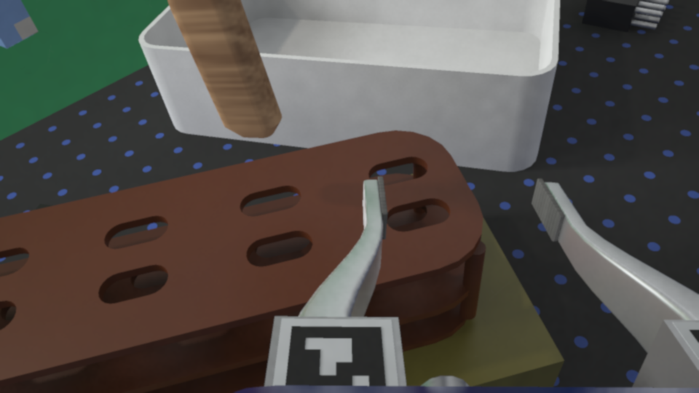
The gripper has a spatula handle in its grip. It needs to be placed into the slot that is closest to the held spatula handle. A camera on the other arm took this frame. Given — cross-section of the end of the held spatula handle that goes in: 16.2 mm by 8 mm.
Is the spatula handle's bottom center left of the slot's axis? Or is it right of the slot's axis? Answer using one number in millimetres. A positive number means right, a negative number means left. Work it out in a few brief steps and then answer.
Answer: Bottom at (257, 131), slot at (270, 200)
Gap along the axis ≈ 23.7 mm
Pushed straight in, it lands at (274, 194)
Its miss has a component of 5.6 px right
Scale that way ≈ 3.46 px/mm
Offset = 5.6 / 3.46 = 1.6 mm
Answer: 1.6
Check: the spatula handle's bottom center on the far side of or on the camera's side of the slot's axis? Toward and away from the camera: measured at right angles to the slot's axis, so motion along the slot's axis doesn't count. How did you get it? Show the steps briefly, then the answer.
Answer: Bottom at (257, 131), slot at (270, 200)
Gap along the axis ≈ 23.7 mm
Pushed straight in, it lands at (274, 194)
Its miss has a component of 4.6 px away from the camera
Scale that way ≈ 2.4 px/mm
Offset = 4.6 / 2.4 = 1.9 mm
Answer: far side
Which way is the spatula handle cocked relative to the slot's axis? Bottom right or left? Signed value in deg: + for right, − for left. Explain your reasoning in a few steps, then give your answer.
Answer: Bottom at (257, 131)
30 mm back along its center line: (214, 27)
If it were straight, that would be at (228, 26)
The difference has a component of 13.4 px left
At about 4.56 px/mm, that's 13.4 / 4.56 = 2.9 mm
Its back end leans asin(2.9 / 30) = 6° that way, so its bottom points right
Answer: 6
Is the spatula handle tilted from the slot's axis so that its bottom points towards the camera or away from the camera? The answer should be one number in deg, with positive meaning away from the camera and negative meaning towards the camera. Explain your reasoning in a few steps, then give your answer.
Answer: If it were straight, the spatula handle would be seen about 53° from end-on
It's seen about 56° from end-on
Its back end leans 56 - 53 = 3° away from the camera, so its bottom points towards the camera
Answer: -3
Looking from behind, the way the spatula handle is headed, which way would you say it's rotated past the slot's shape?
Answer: Clockwise.
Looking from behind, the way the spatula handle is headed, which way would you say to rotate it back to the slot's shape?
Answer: Counterclockwise.
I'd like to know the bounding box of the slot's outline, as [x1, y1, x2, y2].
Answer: [240, 185, 300, 216]
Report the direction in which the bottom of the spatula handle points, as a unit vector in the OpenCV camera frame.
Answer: [0.20, 0.69, 0.69]
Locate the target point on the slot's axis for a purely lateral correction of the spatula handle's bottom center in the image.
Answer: (252, 137)
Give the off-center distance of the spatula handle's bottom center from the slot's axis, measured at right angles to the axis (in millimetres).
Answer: 2.5 mm
